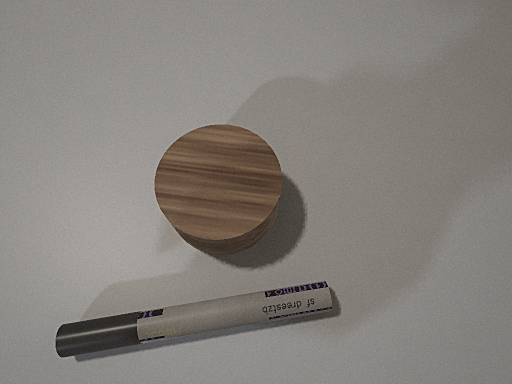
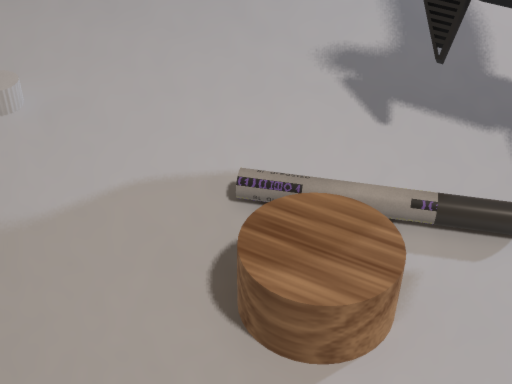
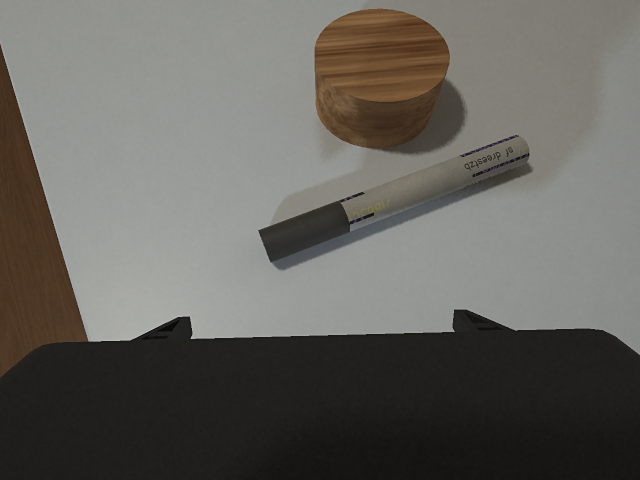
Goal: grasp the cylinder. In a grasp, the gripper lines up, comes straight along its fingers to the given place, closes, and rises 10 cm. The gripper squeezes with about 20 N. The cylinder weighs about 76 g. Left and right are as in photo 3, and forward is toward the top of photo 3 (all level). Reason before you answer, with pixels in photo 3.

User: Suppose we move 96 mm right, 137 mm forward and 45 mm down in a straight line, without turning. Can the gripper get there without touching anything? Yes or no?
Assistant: Path of the gripper's tip: (322, 321) to (493, 96)
Height above the table: 54 mm to 10 mm
After 137 mm, a finger hits the cylinder at (389, 120).
Answer: No
